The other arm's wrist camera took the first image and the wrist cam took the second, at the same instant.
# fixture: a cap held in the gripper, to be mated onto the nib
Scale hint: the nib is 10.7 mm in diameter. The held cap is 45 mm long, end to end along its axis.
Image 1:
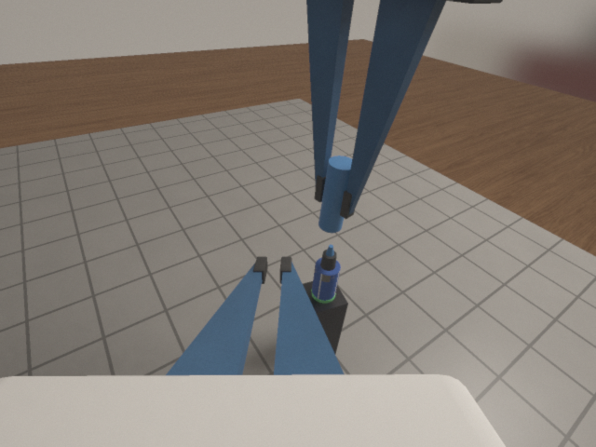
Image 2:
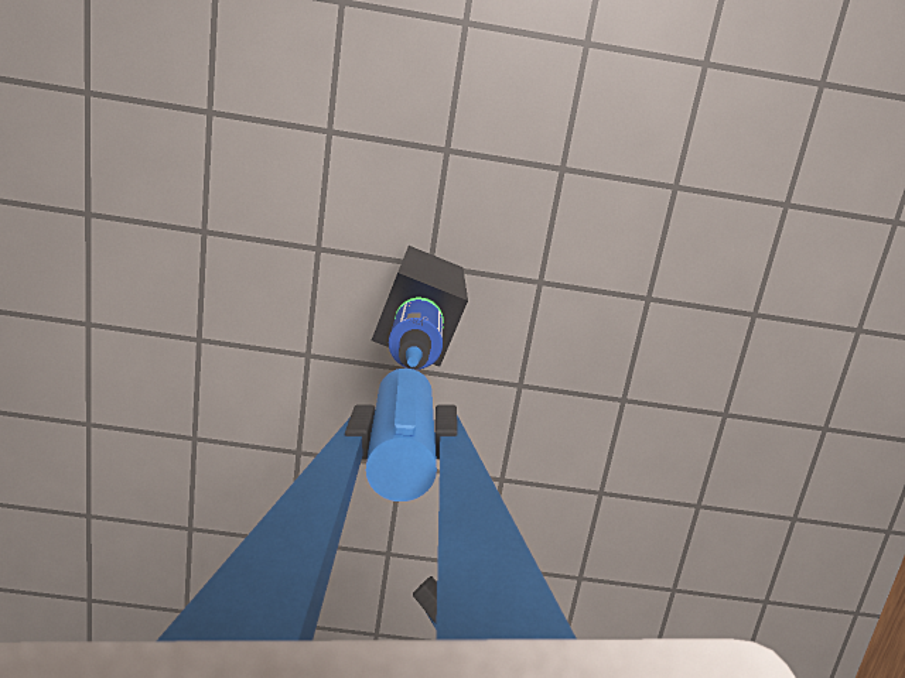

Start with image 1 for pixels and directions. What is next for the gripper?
Move the cap 2.8 mm right and 1.7 mm away from the camera. Then push it straight on.
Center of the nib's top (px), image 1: (331, 246)
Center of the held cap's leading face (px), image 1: (330, 225)
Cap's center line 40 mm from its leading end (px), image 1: (340, 170)
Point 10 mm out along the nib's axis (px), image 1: (333, 234)
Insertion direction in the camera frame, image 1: [-0.06, 0.78, 0.63]
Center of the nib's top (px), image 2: (412, 361)
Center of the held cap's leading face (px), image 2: (405, 393)
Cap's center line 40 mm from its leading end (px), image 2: (401, 459)
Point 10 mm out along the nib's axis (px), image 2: (411, 372)
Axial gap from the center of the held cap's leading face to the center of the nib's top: 18.6 mm
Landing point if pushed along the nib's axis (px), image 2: (409, 371)
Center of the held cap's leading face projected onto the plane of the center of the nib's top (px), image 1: (326, 247)
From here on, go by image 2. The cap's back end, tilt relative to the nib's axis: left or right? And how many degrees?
Right, 2°
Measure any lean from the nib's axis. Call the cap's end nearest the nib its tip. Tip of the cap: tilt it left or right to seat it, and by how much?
Right by 2°
